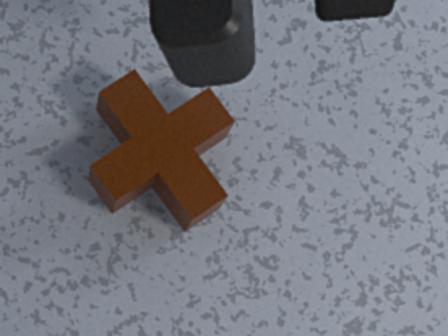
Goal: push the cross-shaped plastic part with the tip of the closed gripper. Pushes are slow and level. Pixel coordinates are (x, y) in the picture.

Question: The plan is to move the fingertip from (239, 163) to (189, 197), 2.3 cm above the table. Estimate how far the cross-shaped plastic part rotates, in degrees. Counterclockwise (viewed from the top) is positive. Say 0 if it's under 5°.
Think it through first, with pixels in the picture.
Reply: In the picture, it goes mostly left.
The center of mass is at (159, 151).
The push's line passes below the center of mass.
Pushing left, below the center of mass, turns it clockwise.
Answer: -24
